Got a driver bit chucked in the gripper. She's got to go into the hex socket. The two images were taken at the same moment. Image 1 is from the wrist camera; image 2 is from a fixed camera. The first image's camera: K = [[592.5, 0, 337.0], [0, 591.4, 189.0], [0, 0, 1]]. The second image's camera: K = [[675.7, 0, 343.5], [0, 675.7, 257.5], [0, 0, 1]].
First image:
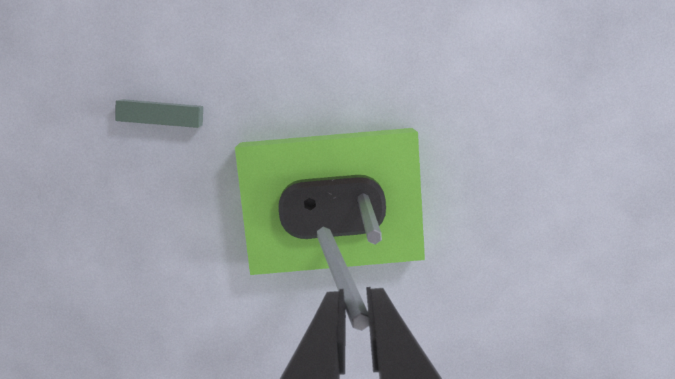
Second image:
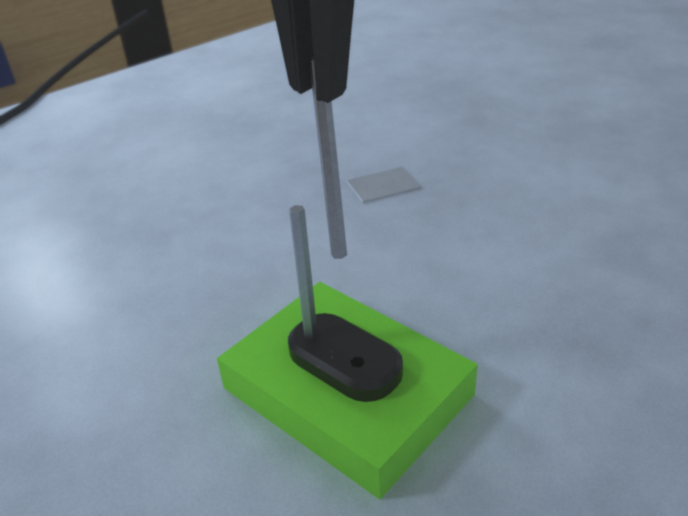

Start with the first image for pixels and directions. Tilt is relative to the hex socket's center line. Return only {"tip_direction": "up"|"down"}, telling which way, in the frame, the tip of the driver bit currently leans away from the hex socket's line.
{"tip_direction": "up"}
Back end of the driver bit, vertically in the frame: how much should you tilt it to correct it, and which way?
5°, up
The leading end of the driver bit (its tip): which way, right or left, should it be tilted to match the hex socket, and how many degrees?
Right, 9°
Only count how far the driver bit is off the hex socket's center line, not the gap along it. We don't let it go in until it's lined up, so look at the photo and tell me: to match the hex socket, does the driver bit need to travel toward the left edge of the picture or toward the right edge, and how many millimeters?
Toward the left edge, 5 mm
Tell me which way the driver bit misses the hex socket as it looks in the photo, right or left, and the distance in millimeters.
Right, 5 millimeters
